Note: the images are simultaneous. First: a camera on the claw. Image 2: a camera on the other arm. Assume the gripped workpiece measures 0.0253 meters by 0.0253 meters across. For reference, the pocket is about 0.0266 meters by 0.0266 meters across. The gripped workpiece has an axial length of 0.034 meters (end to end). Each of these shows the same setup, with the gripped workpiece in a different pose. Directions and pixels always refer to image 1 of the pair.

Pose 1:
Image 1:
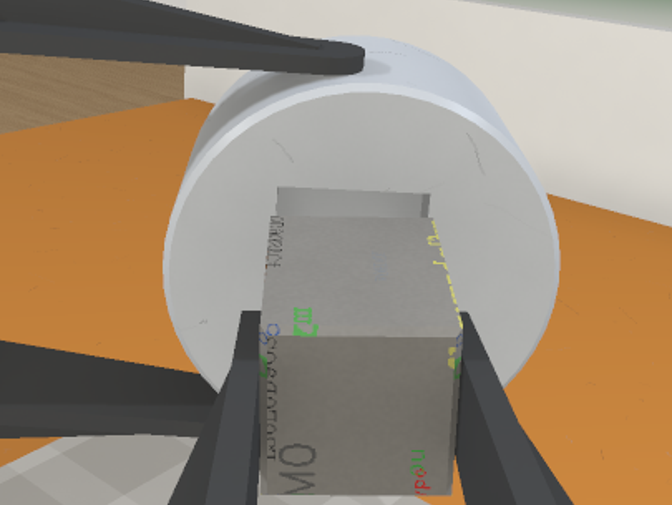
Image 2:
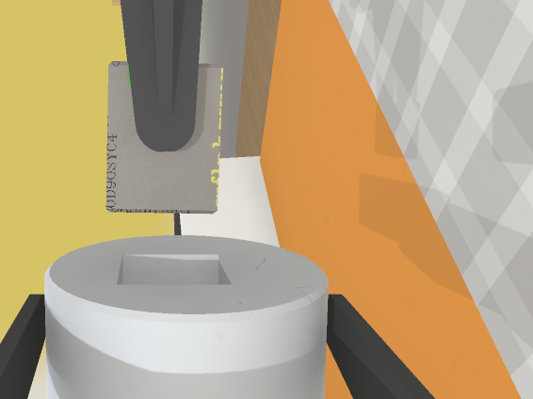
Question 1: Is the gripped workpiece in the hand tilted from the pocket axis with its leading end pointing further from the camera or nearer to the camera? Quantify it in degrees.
1.4° nearer
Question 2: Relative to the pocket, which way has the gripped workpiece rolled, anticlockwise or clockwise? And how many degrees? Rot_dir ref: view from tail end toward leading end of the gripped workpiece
2.4° anticlockwise
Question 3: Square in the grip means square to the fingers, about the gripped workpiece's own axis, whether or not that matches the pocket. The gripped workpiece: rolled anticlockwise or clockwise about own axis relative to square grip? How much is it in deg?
0.0°
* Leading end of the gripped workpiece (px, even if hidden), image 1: (349, 286)

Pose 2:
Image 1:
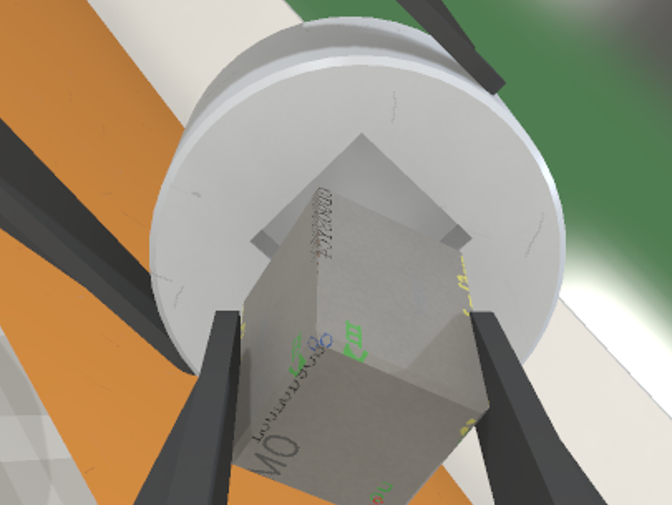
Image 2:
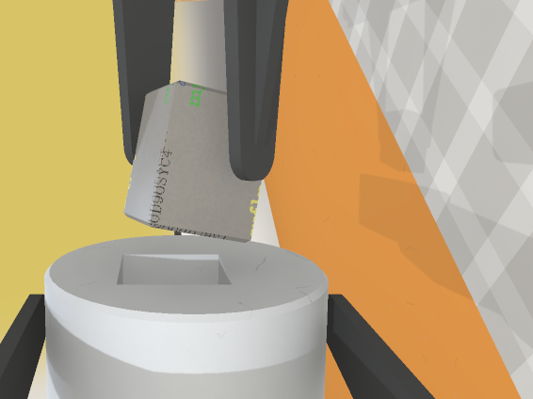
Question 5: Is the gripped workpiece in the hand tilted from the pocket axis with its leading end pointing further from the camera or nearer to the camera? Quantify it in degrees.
13.0° nearer
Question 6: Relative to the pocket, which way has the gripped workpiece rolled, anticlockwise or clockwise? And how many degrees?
15.9° anticlockwise
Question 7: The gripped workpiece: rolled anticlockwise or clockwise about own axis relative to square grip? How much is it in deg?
27.6° clockwise
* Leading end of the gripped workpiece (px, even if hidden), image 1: (351, 273)
